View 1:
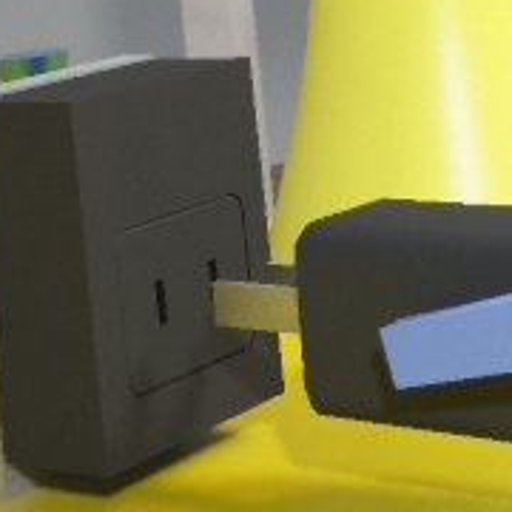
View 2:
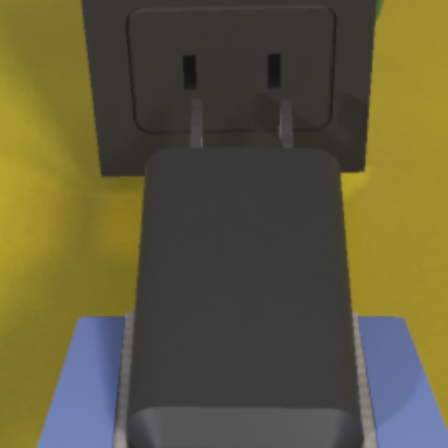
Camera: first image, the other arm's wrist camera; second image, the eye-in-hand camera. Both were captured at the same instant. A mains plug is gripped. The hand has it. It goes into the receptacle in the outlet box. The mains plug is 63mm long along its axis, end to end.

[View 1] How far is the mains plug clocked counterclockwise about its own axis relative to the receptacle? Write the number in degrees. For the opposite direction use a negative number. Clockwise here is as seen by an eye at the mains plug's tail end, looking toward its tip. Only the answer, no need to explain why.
-1

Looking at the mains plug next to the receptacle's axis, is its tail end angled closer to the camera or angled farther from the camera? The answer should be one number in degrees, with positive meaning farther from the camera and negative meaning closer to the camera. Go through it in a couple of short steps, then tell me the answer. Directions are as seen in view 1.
If it were straight, the mains plug would be seen about 51° from end-on
It's seen about 51° from end-on
Its tail end leans 51 - 51 = 0°
Answer: 0

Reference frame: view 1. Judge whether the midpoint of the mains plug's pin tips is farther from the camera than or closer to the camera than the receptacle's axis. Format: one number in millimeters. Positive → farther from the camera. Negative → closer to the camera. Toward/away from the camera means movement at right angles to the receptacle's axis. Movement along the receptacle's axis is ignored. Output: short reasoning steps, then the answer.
View 1: tip at [242, 292], receptacle at [188, 291]
View 2: tip at [241, 113], receptacle at [231, 72]
Let g be the gap along the axis, d the offset away from view 1's camera, and s the offset downward in view 1
s ≈ -0.5 mm
In view 1 it looks 8.1 mm out along the axis: 0.77 g + 0.64 d = 8.1
In view 2 it looks 1.3 mm across the axis (right is positive): 0.96 d - 0.28 s = 1.3
Solving: g = 9.5 mm, d = 1.2 mm
Answer: 1.2
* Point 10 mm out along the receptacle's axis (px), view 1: [238, 295]
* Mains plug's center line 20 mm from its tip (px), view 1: [348, 303]
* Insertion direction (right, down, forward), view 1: [-0.79, 0.10, 0.60]
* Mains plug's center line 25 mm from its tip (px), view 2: [241, 243]
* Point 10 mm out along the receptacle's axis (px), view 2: [232, 116]
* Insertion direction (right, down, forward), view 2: [0.00, -0.65, 0.76]
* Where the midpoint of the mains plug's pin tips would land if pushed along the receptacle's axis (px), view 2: [240, 71]
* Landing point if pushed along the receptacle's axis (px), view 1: [193, 288]

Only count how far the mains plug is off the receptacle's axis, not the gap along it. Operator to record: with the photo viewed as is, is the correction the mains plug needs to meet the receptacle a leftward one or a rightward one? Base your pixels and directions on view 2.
Leftward

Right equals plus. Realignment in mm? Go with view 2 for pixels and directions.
-1.3 mm
